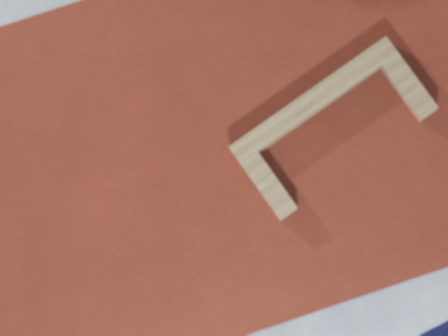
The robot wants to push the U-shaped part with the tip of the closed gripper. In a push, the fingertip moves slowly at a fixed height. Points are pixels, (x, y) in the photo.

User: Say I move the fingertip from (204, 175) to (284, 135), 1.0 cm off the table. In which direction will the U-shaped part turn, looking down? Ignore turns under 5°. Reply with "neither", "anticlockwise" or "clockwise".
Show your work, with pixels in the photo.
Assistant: In the photo, it goes mostly right.
The center of mass is at (324, 115).
The push's line passes through the center of mass.
Pushing right, through the center of mass, slides it with almost no turn.
Answer: neither
